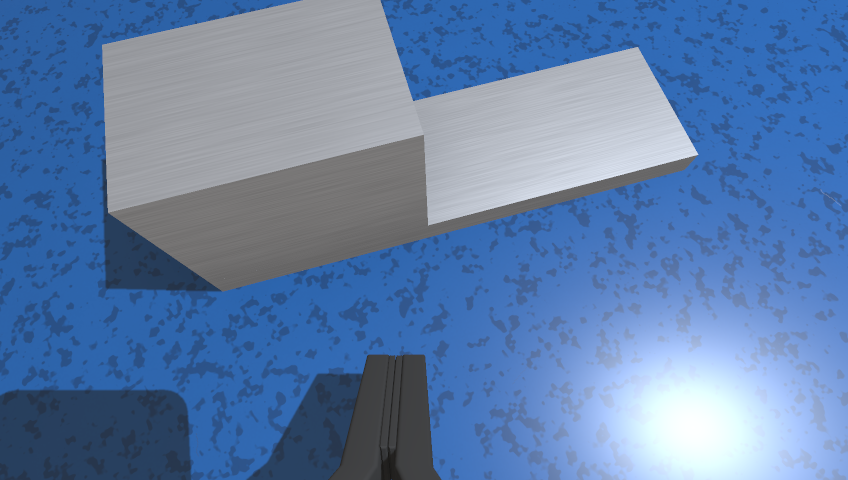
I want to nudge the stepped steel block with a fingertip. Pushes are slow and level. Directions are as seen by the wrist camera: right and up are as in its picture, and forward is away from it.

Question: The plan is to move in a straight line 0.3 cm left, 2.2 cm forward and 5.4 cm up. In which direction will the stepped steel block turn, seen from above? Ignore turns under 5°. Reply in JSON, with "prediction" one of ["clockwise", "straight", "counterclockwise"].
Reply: {"prediction": "counterclockwise"}

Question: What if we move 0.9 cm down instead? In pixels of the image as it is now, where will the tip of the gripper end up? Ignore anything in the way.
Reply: (397, 412)

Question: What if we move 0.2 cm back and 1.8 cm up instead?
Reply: (396, 304)

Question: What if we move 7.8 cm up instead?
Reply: (397, 59)

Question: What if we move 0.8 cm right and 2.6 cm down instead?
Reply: (428, 477)
